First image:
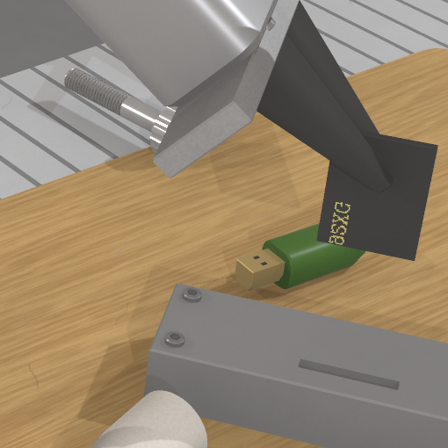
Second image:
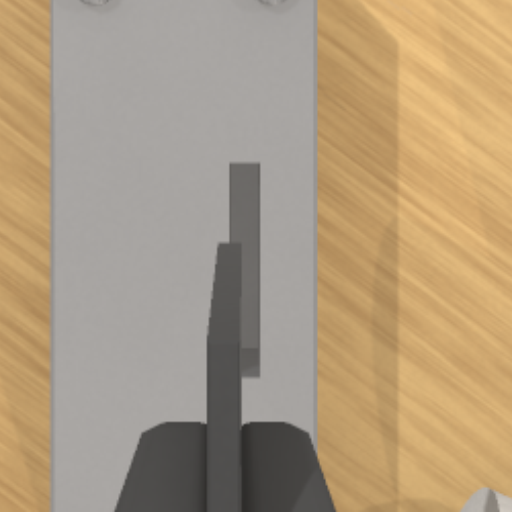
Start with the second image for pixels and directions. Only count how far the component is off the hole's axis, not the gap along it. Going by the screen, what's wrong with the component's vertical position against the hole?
It's low
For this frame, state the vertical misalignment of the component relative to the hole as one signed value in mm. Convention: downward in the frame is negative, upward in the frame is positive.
-1.8 mm
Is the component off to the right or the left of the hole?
It's off to the left.
